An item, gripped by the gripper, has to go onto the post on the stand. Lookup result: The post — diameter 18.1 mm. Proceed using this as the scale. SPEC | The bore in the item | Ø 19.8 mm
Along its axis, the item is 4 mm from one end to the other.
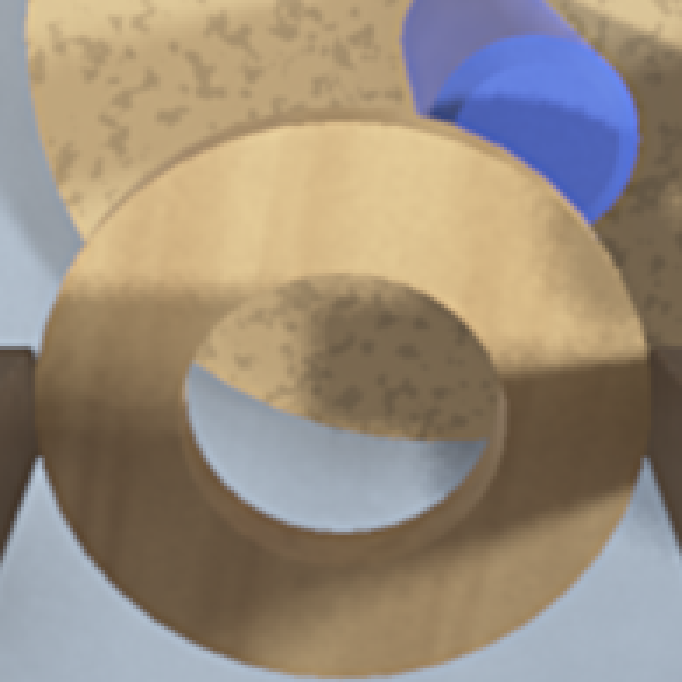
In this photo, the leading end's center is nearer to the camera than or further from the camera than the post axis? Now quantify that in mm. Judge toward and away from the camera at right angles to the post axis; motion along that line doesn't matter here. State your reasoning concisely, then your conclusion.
Leading end at [342, 396], post at [535, 146]
Gap along the axis ≈ 30.3 mm
Pushed straight on, it lands at [342, 247]
Its miss has a component of 53.1 px further from the camera
Scale that way ≈ 11.5 px/mm
Offset = 53.1 / 11.5 = 4.6 mm
Answer: further, 4.6 mm

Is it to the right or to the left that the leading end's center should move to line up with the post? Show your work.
Leading end at [342, 396], post at [535, 146]
Gap along the axis ≈ 30.3 mm
Pushed straight on, it lands at [342, 247]
Its miss has a component of 211.9 px to the left
Scale that way ≈ 12.01 px/mm
Offset = 211.9 / 12.01 = 17.6 mm
Answer: right

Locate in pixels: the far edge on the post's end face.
[553, 225]

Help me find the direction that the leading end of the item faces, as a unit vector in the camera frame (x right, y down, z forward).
[0.00, -0.21, 0.98]

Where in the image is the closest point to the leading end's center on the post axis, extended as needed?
[600, 265]
